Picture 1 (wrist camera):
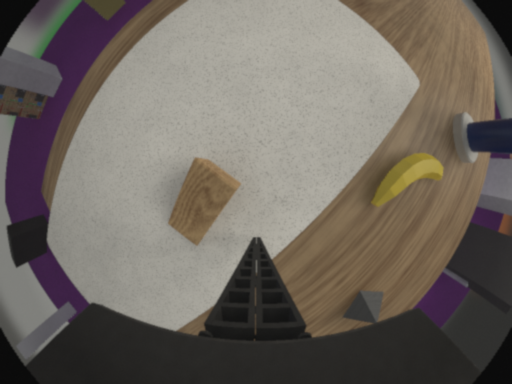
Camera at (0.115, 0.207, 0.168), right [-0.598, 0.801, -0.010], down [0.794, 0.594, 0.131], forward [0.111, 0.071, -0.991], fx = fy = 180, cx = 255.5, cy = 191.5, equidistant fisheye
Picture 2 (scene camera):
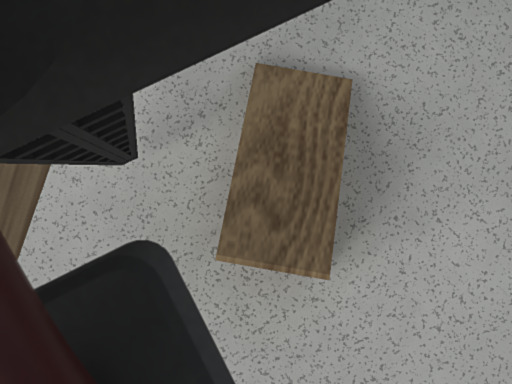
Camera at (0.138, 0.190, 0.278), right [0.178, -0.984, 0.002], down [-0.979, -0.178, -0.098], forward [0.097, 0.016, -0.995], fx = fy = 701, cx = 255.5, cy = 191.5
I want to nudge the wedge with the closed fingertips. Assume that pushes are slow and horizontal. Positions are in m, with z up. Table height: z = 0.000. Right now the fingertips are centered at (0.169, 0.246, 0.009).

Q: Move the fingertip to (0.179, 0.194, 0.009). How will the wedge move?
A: It slides, and turns clockwise by about 20° (seen from above).

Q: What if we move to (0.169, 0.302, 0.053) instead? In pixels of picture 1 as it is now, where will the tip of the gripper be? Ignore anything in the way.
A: (310, 294)

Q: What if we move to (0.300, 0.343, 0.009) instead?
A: (255, 341)

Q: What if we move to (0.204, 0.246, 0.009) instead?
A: (236, 264)
